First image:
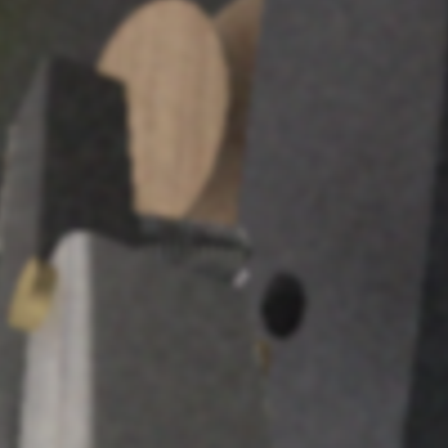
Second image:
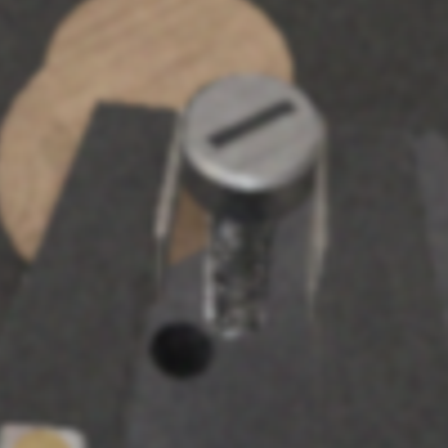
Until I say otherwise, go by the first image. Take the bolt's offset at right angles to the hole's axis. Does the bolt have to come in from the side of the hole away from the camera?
No

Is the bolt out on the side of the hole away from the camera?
No

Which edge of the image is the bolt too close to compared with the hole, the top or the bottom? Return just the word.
top

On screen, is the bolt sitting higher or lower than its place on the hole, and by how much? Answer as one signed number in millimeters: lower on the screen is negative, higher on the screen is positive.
+5.4 mm
